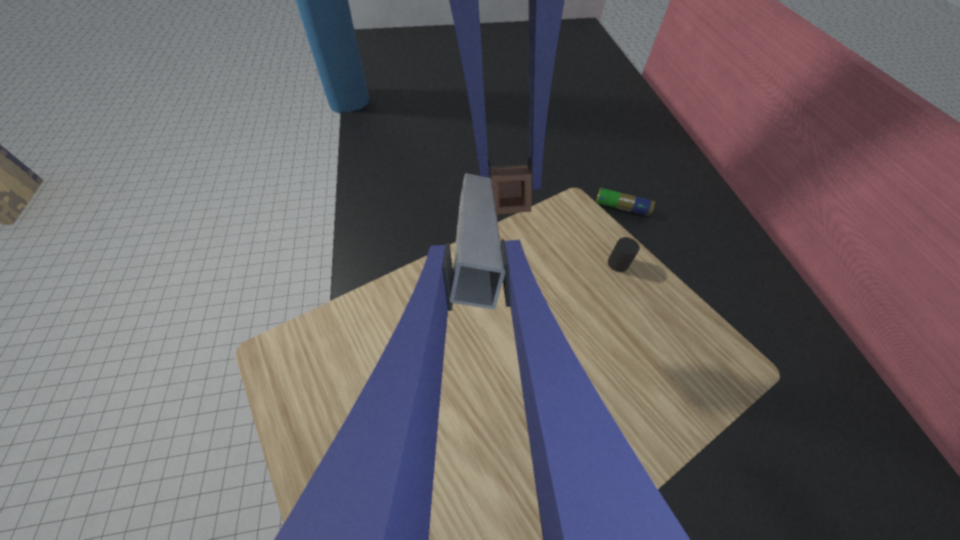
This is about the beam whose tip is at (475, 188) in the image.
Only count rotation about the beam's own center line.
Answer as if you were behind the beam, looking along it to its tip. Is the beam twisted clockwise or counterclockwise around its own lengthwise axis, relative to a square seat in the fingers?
Clockwise

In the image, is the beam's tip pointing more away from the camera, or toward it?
Away

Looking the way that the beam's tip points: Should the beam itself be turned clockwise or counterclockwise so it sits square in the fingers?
Counterclockwise
